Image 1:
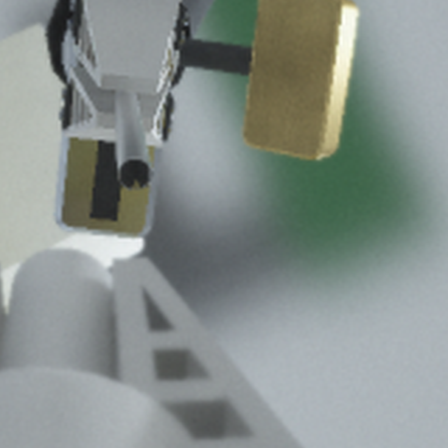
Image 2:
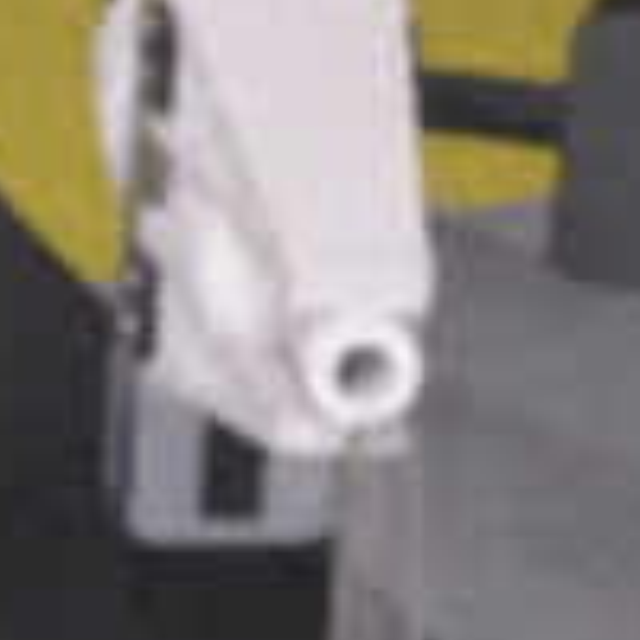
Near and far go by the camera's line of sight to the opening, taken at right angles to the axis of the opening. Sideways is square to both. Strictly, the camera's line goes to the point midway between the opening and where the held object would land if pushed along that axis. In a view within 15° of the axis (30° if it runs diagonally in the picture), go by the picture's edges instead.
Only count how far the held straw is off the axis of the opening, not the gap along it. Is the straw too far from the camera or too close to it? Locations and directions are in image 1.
Too far from the camera, by 8.8 mm.
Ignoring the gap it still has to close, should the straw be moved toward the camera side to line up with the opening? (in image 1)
Yes
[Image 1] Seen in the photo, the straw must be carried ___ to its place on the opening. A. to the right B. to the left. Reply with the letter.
B
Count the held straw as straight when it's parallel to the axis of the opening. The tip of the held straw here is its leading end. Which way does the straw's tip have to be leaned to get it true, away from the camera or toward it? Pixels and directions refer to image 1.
Away
